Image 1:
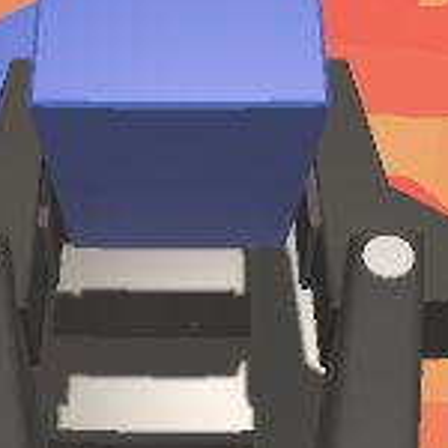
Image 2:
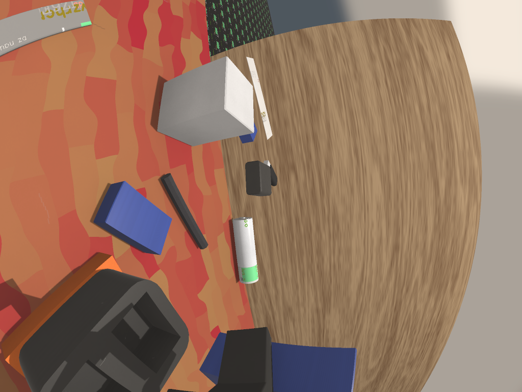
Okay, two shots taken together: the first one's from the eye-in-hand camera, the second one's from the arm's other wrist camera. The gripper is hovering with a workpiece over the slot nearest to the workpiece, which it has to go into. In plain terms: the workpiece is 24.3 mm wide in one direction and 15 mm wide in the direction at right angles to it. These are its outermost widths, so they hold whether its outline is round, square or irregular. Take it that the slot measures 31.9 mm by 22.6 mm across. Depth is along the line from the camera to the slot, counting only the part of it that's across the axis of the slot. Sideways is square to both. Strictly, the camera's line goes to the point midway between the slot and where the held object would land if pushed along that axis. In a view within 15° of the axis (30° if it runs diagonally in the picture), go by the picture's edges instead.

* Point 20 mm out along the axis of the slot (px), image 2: (187, 351)
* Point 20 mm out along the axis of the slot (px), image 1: (145, 225)
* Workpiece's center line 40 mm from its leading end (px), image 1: (179, 37)
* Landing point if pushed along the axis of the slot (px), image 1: (179, 262)
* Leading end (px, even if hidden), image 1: (179, 191)
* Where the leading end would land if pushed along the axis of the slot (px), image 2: (156, 340)
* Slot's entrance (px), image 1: (149, 264)
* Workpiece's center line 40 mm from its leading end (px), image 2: (343, 385)
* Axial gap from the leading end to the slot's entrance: 32.8 mm
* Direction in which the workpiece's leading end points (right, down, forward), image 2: [-0.93, 0.07, 0.37]
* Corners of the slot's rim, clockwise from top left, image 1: (44, 192), (256, 193), (261, 336), (36, 334)
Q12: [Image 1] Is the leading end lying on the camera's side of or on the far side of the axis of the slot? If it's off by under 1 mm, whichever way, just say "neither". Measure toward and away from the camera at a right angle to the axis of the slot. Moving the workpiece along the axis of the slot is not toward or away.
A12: neither
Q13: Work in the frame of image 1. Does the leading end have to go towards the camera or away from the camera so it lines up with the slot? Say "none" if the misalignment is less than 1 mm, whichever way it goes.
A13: none
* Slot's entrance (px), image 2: (150, 335)
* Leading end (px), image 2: (222, 365)
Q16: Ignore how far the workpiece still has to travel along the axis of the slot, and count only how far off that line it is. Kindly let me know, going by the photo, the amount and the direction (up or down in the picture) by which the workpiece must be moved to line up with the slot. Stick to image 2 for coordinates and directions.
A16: Up, 1.0 mm
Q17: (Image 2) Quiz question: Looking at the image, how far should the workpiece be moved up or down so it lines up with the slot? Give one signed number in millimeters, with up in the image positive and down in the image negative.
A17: +1.0 mm
